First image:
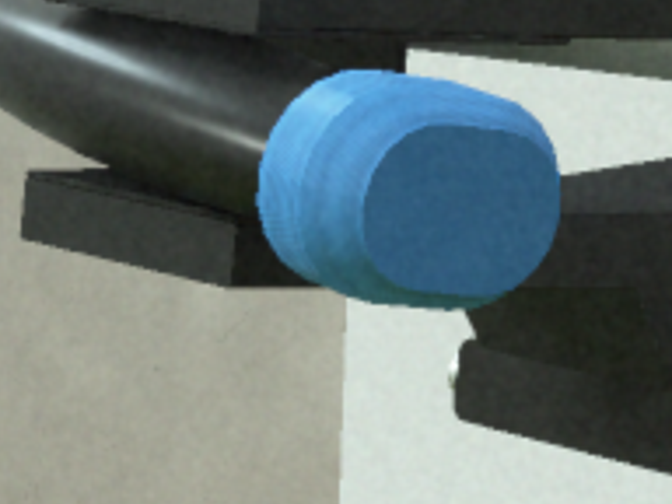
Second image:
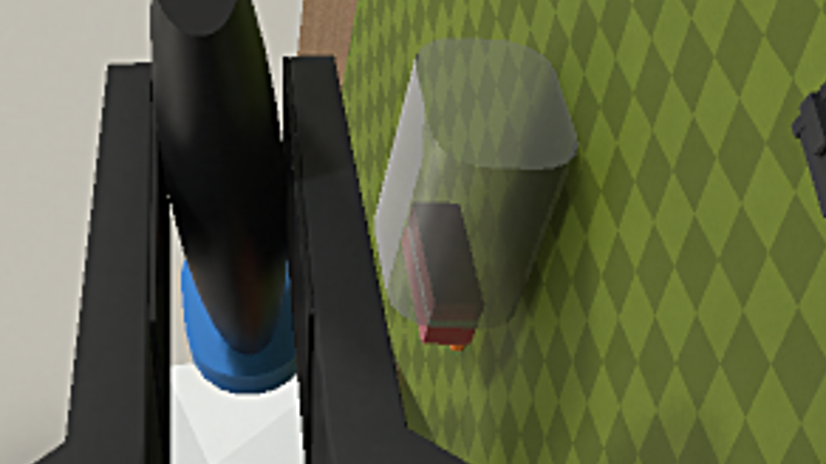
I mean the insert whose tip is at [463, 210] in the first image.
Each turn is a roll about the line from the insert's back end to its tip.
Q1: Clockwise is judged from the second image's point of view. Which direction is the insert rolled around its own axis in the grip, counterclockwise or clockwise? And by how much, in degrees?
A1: Counterclockwise, 4°
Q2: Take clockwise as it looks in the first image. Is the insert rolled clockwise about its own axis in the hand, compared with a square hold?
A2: Yes
